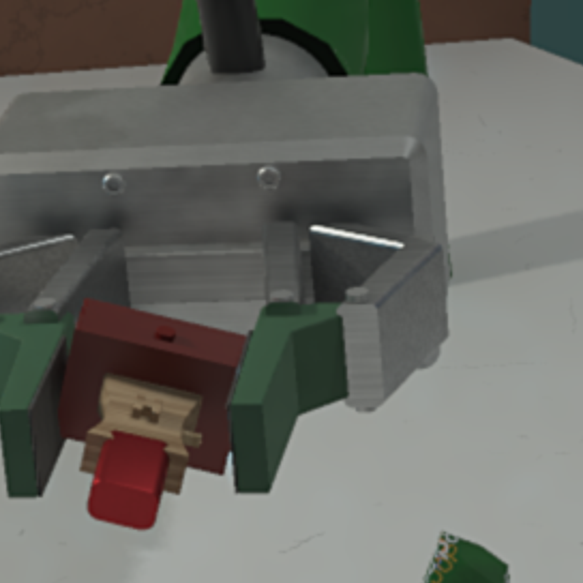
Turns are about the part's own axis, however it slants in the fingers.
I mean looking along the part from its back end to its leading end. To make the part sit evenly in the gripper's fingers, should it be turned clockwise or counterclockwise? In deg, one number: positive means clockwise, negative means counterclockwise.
17
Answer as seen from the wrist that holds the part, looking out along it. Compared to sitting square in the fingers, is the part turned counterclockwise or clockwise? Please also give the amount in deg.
17° counterclockwise
